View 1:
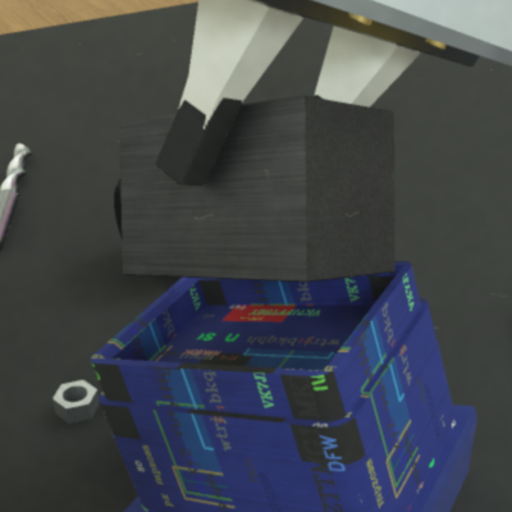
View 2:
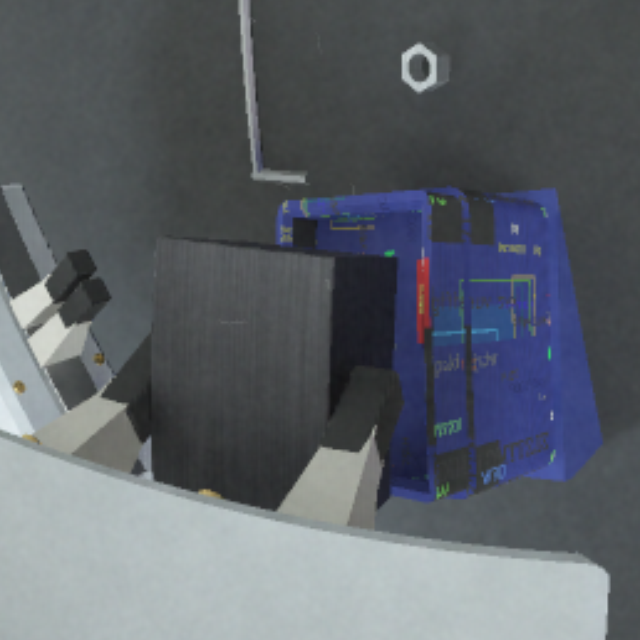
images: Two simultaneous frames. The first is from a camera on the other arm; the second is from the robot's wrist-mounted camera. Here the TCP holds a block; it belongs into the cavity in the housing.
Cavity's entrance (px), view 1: (248, 312)
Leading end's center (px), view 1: (255, 273)
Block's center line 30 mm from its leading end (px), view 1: (254, 155)
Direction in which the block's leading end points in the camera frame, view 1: [0.02, 1.00, 0.06]
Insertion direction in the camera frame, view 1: [0.30, 0.89, 0.35]
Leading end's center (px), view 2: (314, 370)
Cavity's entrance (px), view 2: (346, 343)
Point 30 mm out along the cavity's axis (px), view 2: (250, 347)
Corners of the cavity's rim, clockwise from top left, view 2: (287, 216), (416, 208), (423, 484), (290, 454)
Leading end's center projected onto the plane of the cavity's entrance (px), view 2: (348, 367)
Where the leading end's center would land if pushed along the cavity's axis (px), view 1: (267, 311)
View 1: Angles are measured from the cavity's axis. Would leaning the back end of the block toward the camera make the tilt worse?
No
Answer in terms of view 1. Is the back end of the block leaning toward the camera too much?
No
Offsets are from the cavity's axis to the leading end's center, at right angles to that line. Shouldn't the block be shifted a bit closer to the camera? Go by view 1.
No
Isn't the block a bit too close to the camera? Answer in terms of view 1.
Yes
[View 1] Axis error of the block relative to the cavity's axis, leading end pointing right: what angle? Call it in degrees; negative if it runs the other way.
-17
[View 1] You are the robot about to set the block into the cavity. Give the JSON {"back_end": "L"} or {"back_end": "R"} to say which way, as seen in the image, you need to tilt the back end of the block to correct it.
{"back_end": "L"}
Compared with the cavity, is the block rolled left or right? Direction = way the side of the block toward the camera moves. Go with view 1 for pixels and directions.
Left
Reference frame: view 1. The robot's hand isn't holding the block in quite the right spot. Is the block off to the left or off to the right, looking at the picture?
It's off to the right.
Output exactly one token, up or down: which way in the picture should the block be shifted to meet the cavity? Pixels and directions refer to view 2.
up
